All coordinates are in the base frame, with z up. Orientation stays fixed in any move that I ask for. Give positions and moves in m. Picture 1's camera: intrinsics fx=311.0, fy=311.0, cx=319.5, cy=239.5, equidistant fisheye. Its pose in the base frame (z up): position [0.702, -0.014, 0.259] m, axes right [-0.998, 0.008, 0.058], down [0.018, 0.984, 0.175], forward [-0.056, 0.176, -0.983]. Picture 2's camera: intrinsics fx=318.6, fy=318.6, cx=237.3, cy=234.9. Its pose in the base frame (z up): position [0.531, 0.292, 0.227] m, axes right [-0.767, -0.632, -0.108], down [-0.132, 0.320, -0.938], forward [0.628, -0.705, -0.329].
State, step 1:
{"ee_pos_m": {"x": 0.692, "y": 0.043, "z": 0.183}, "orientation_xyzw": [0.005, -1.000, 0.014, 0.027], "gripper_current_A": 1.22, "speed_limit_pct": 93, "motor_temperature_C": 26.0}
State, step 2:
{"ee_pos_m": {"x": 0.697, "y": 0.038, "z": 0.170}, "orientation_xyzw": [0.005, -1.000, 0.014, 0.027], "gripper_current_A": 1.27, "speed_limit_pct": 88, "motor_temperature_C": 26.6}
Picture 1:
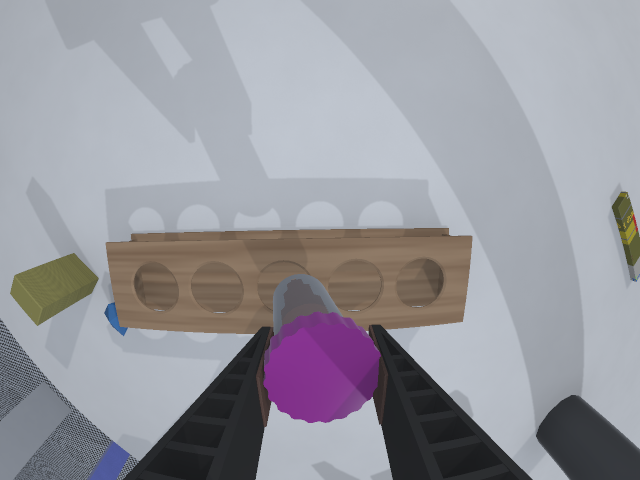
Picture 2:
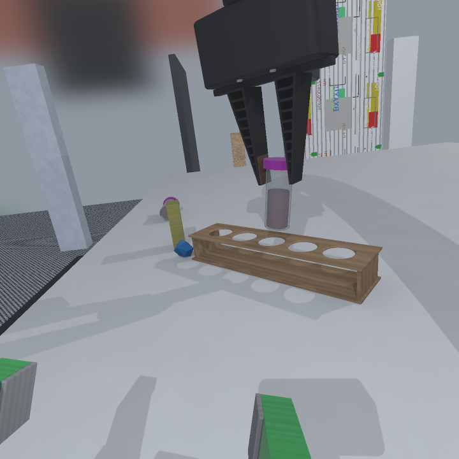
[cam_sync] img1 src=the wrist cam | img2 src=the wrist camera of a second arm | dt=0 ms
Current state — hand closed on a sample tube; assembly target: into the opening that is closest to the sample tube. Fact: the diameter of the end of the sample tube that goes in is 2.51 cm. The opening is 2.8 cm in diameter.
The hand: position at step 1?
{"x": 0.692, "y": 0.043, "z": 0.183}
